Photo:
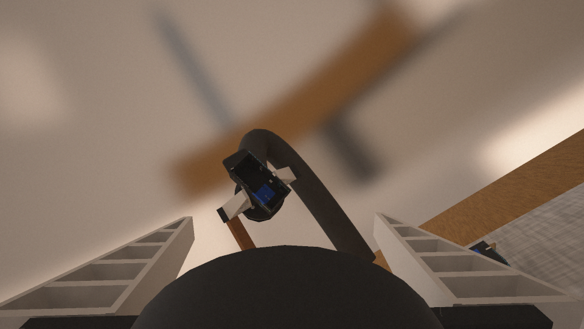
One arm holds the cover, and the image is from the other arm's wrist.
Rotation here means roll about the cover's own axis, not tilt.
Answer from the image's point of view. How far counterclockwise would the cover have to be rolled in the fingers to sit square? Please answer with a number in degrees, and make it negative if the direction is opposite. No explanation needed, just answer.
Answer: -15.5

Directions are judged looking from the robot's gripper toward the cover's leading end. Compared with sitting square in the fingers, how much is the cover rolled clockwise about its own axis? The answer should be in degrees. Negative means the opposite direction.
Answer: 15.5

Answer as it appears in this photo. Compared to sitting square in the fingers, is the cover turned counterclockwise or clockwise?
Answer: Counterclockwise
